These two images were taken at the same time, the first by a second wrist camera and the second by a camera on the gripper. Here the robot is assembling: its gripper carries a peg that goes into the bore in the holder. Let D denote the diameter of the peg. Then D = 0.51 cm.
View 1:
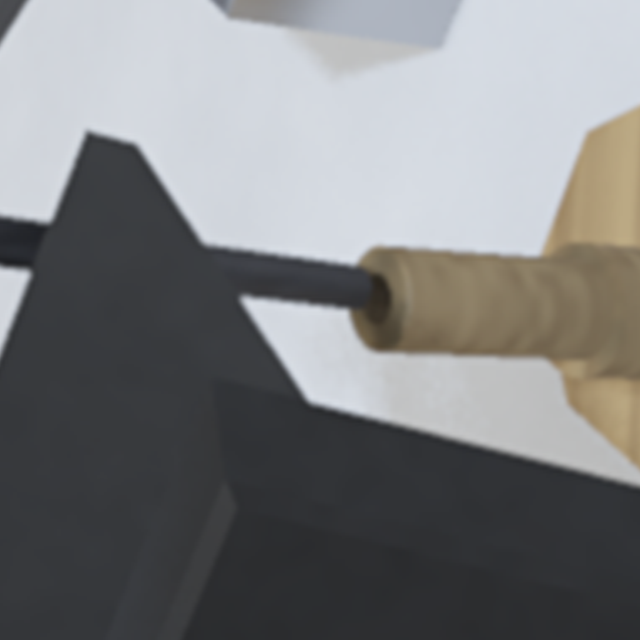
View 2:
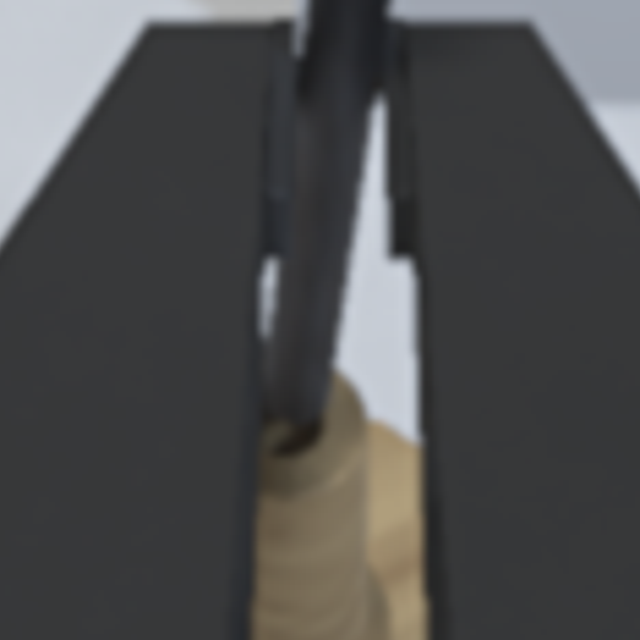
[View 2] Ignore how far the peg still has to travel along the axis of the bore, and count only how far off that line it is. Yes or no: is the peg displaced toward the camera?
No
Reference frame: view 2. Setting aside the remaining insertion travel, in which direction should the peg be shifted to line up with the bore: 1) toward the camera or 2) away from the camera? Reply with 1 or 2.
1
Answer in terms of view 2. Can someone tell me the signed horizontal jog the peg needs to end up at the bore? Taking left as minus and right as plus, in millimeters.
-1 mm
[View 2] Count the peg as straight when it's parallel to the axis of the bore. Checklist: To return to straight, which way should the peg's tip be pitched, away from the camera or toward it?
The tip should be pitched 2° toward the camera.
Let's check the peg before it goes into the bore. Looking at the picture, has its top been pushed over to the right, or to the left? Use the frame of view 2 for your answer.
Right
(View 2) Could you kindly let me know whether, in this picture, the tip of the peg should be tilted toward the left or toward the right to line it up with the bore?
The tip should be tilted toward the right.
